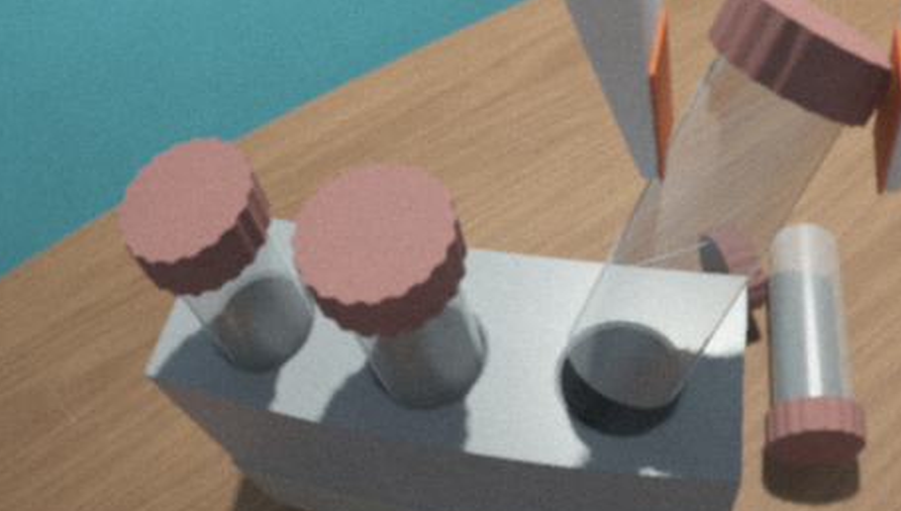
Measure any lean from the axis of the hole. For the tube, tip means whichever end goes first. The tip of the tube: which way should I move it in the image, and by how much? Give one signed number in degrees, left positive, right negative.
-26°
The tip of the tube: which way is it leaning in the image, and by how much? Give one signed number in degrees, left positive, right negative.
26°
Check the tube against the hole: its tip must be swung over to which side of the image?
Right
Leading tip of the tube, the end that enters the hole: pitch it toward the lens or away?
Away
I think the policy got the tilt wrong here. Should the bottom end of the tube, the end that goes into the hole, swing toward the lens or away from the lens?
away
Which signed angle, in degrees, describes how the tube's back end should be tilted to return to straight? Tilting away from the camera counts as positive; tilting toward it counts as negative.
-21°
